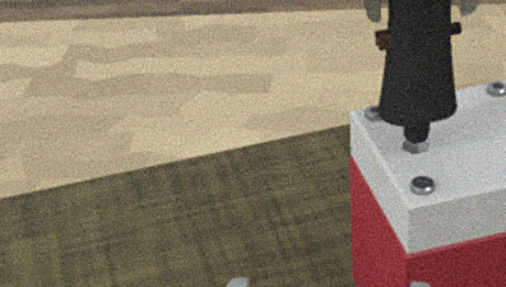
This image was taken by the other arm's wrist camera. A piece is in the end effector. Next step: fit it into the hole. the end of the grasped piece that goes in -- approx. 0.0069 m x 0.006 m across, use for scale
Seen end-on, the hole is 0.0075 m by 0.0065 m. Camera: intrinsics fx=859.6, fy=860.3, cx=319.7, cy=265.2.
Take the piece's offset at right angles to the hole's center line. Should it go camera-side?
No.

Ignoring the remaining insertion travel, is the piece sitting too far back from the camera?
No.
